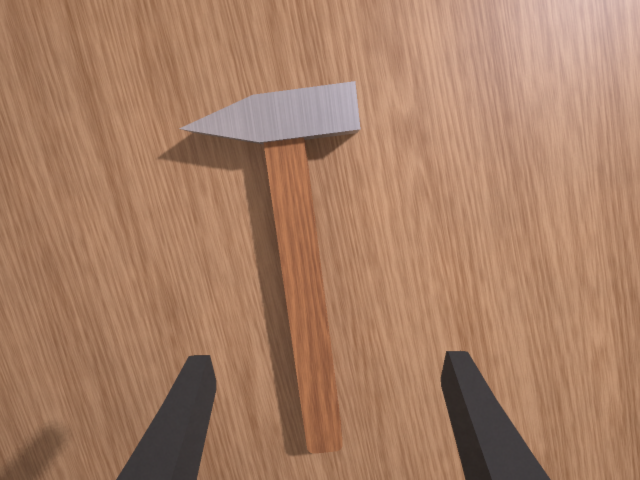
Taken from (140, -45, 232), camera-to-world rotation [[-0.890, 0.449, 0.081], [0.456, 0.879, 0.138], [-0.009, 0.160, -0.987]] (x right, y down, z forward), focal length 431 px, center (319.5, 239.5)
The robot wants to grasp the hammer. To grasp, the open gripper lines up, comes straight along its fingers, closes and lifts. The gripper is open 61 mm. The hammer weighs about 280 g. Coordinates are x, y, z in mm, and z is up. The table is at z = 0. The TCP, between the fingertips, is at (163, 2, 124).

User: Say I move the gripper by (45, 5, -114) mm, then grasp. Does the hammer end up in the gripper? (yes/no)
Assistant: no
